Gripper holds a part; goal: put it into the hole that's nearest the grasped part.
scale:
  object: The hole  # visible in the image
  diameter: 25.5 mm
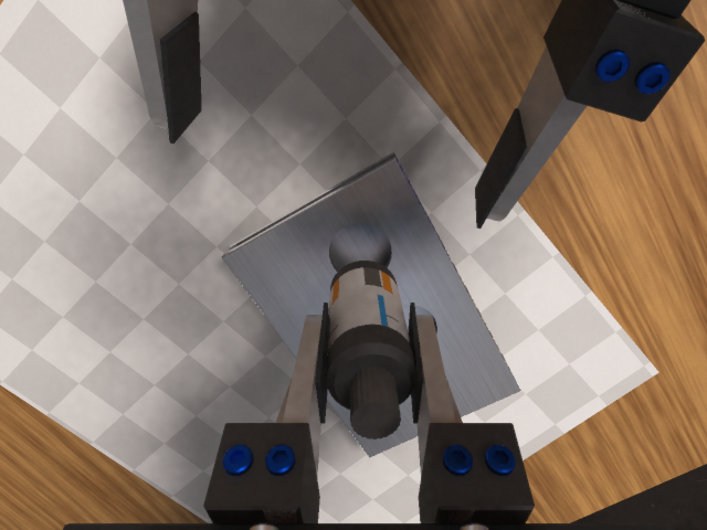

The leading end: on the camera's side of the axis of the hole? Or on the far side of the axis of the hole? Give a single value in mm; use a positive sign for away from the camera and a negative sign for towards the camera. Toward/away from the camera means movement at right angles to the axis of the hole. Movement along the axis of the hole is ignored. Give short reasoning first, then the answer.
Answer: Leading end at (363, 287), hole at (360, 253)
Gap along the axis ≈ 28.9 mm
Pushed straight in, it lands at (363, 257)
Its miss has a component of 4.5 px away from the camera
Scale that way ≈ 2.3 px/mm
Offset = 4.5 / 2.3 = 2.0 mm
Answer: 2.0
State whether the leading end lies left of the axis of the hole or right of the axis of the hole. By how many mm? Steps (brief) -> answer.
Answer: Leading end at (363, 287), hole at (360, 253)
Gap along the axis ≈ 28.9 mm
Pushed straight in, it lands at (363, 257)
Its miss has a component of 3.5 px right
Scale that way ≈ 2.46 px/mm
Offset = 3.5 / 2.46 = 1.4 mm
Answer: right, 1.4 mm
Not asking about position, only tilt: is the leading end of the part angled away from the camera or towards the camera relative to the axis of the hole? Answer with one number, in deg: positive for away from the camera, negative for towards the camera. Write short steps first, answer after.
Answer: If it were straight, the part would be seen about 25° from end-on
It's seen about 30° from end-on
Its back end leans 30 - 25 = 5° away from the camera, so its leading end points towards the camera
Answer: -5
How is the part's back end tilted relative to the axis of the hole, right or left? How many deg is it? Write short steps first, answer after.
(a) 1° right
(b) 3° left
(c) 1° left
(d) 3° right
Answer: Leading end at (363, 287)
50 mm back along its center line: (372, 385)
If it were straight, that would be at (362, 373)
The difference has a component of 10.1 px right
At about 4.02 px/mm, that's 10.1 / 4.02 = 2.5 mm
Its back end leans asin(2.5 / 50) = 3° that way, so its leading end points left
Answer: d
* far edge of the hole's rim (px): (359, 281)
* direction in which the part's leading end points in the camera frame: [-0.06, -0.45, 0.89]
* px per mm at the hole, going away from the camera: 2.3
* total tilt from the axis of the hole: 5°
